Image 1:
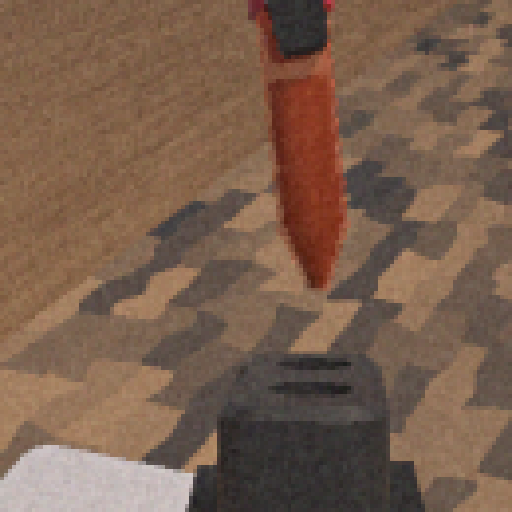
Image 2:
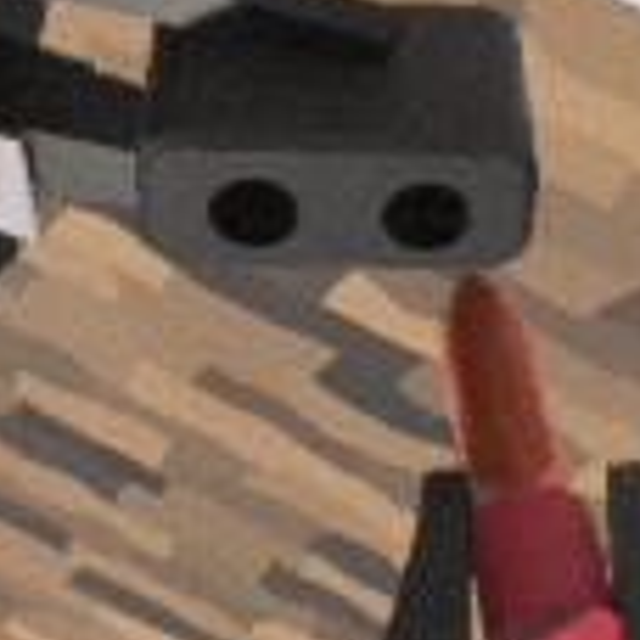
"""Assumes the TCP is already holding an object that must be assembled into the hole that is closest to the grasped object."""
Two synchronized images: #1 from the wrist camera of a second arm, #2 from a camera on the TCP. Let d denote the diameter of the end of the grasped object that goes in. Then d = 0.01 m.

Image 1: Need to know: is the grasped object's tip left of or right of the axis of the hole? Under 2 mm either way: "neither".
neither
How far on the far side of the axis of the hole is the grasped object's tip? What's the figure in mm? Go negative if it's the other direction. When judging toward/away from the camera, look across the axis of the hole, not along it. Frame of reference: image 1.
4.5
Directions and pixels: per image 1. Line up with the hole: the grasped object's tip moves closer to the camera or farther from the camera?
closer
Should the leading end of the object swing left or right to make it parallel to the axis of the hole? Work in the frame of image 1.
left
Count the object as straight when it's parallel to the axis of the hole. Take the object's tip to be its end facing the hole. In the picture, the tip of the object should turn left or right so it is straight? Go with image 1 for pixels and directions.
left
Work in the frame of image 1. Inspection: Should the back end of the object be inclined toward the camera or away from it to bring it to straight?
The back end should be inclined 4° toward the camera.
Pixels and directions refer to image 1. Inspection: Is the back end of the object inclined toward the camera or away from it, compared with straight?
The back end is inclined 4° away from the camera.
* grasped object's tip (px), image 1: (319, 292)
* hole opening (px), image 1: (314, 364)
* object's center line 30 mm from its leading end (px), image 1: (297, 78)
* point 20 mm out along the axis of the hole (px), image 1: (315, 219)
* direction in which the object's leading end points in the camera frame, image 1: [0.10, 0.99, 0.07]
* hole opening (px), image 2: (426, 217)
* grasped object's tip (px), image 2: (470, 278)
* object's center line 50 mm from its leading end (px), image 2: (549, 619)
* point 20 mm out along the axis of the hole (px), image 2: (434, 341)
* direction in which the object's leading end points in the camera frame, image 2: [-0.16, -0.62, 0.77]
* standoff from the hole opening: 9.6 mm
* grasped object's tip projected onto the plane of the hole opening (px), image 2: (465, 221)
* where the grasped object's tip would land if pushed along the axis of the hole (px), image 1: (319, 359)
